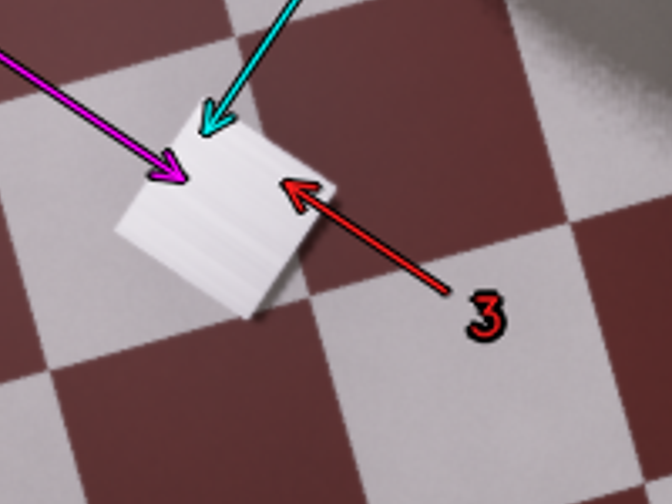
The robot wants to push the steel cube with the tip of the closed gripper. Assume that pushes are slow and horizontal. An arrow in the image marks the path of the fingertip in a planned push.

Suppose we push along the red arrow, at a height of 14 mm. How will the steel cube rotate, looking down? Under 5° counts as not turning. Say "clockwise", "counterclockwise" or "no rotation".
counterclockwise
